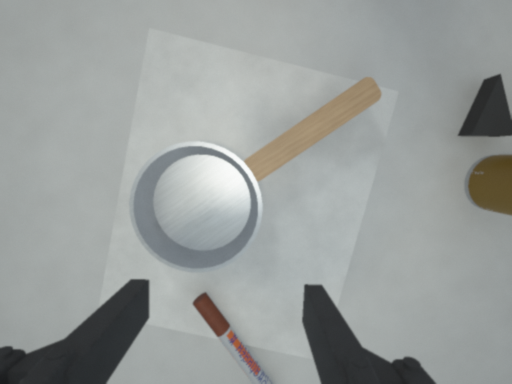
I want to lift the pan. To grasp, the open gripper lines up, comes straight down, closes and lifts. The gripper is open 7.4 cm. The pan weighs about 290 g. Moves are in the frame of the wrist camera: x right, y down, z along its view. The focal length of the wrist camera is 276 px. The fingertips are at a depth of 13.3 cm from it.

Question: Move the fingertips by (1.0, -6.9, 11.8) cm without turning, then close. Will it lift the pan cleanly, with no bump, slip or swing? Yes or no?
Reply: No

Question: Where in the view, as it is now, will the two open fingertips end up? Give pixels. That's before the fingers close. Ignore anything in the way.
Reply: (210, 173) and (292, 176)

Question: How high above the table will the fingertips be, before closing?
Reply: 0.9 cm

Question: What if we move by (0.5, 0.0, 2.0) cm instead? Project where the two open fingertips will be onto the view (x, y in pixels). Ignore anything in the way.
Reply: (172, 284) and (305, 288)

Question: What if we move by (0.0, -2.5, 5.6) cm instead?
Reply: (181, 230) and (289, 233)
